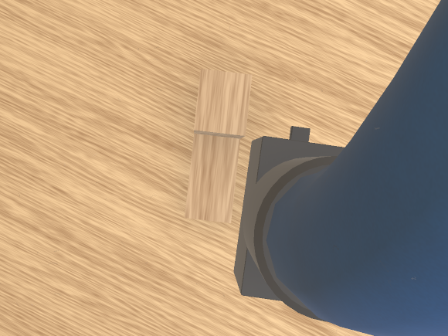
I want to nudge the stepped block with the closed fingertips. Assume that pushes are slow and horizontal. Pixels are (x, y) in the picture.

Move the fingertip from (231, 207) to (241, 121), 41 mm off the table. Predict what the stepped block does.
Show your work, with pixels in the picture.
In the picture, it goes mostly up.
The center of mass is at (219, 124).
The push's line passes right of the center of mass.
Pushing up, right of the center of mass, turns it counterclockwise.
Answer: It slides, and turns counterclockwise by about 15° (seen from above).
